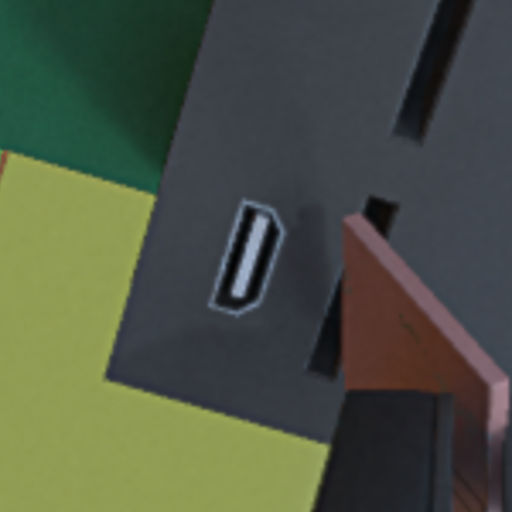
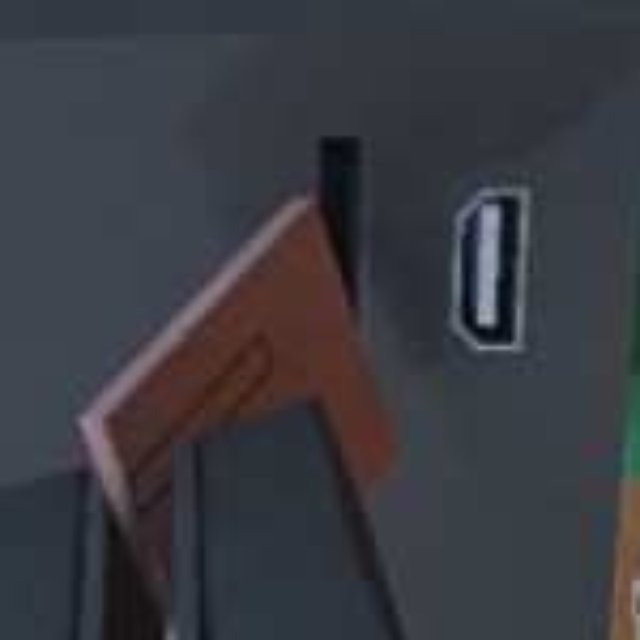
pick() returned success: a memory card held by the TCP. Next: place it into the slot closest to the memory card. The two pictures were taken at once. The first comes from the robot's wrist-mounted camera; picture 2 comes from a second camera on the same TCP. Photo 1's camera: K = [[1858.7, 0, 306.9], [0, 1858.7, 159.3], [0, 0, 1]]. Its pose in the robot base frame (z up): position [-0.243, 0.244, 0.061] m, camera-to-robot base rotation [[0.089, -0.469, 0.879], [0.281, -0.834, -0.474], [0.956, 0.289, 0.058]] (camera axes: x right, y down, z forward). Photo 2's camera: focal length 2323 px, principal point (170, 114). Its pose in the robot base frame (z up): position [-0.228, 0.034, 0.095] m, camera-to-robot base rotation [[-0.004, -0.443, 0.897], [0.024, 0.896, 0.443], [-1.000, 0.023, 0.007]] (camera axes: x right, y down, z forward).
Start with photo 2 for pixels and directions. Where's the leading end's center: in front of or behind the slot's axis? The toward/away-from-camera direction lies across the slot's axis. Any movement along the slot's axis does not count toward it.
behind
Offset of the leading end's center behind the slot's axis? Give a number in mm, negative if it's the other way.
1.9
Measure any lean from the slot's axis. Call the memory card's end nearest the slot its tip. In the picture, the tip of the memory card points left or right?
right
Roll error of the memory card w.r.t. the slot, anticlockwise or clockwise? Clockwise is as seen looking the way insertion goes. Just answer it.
anticlockwise
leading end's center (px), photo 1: (350, 301)
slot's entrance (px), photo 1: (349, 291)
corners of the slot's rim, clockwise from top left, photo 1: (368, 197), (396, 205), (331, 379), (305, 371)
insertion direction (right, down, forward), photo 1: [0.09, -0.47, 0.88]
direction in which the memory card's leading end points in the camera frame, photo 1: [-0.44, -0.49, 0.76]
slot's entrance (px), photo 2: (342, 274)
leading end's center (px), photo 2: (347, 327)
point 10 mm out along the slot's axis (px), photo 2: (351, 338)
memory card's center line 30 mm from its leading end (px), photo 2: (158, 546)
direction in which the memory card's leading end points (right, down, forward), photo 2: [0.51, -0.46, 0.73]
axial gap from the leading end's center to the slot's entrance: 5.2 mm
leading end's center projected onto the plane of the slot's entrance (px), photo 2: (343, 294)
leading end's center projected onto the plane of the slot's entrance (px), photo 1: (353, 277)
